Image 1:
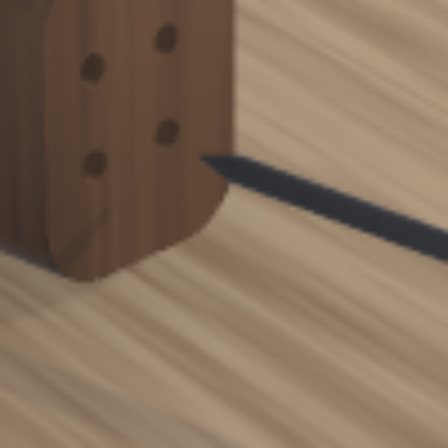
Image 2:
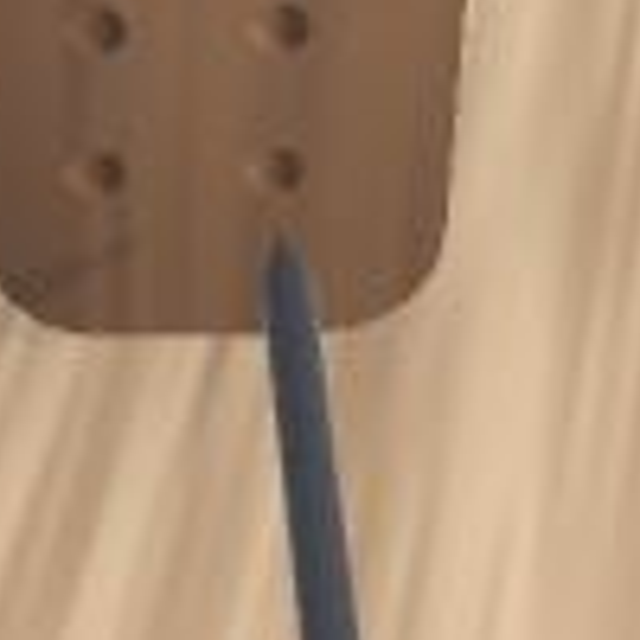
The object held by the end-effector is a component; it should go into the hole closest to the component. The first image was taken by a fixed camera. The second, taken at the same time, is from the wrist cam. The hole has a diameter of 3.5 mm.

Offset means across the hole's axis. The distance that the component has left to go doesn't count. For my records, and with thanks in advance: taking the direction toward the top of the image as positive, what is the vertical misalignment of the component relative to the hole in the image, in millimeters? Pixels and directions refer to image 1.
-0.9 mm
